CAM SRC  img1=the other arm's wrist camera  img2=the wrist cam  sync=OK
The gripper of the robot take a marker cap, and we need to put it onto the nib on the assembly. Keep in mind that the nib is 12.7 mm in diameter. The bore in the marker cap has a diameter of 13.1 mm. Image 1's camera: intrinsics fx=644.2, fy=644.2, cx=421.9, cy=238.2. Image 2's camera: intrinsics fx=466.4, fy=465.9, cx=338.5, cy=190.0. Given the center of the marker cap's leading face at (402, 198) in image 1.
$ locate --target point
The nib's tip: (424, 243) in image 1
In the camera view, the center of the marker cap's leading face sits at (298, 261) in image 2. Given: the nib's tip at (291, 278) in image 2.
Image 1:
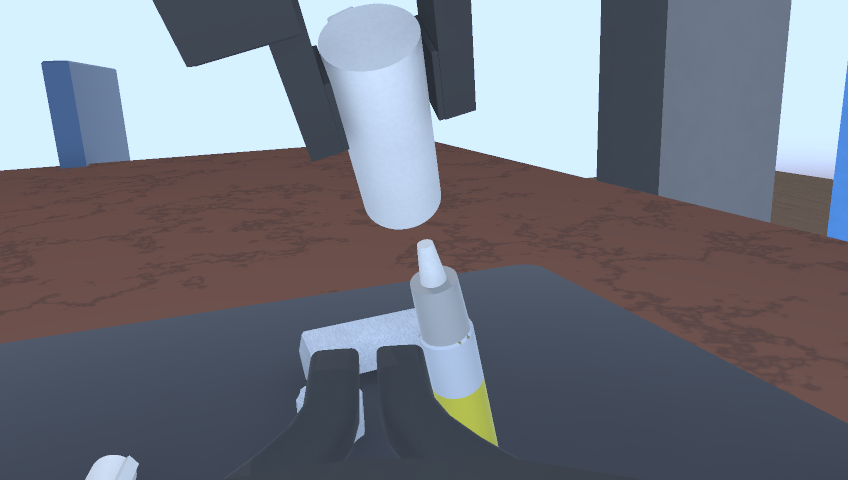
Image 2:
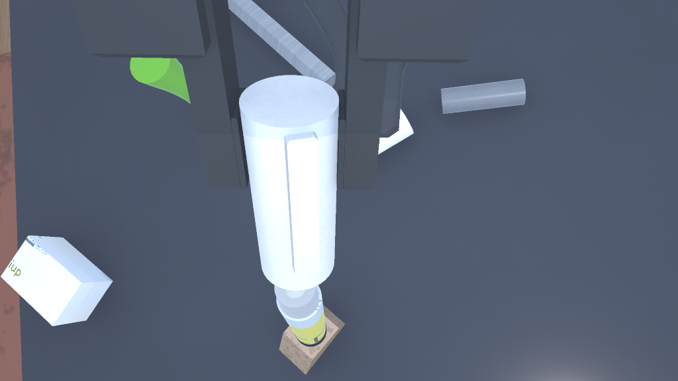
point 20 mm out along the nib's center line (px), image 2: (283, 256)
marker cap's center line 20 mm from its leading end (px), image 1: (389, 134)
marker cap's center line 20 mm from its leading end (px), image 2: (294, 197)
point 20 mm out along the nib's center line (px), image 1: (406, 166)
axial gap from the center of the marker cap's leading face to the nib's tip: 13.3 mm
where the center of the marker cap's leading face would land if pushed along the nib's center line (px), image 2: (301, 274)
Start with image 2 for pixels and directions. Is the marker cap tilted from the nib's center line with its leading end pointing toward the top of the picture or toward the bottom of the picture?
down
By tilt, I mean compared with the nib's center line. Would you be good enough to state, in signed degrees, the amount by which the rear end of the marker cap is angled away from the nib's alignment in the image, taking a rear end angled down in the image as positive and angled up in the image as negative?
-24°
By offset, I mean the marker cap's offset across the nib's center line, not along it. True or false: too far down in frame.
False
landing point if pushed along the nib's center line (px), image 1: (415, 248)
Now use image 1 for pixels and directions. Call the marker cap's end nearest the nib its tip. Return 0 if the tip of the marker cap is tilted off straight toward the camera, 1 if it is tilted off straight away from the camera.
1
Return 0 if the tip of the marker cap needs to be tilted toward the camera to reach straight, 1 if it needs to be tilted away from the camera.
0
